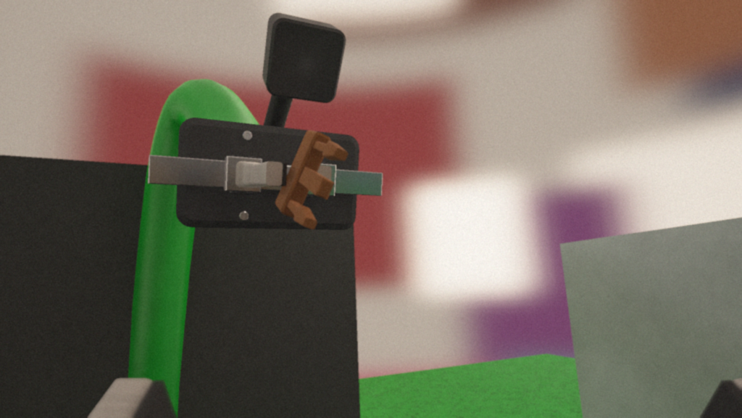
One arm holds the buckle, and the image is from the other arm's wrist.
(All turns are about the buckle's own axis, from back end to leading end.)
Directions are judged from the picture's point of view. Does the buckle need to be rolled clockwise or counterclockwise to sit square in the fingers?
Counterclockwise
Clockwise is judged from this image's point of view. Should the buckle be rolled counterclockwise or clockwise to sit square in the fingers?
Counterclockwise
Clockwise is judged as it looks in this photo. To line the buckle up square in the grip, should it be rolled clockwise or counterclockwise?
Counterclockwise
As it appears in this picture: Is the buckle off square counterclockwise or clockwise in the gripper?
Clockwise
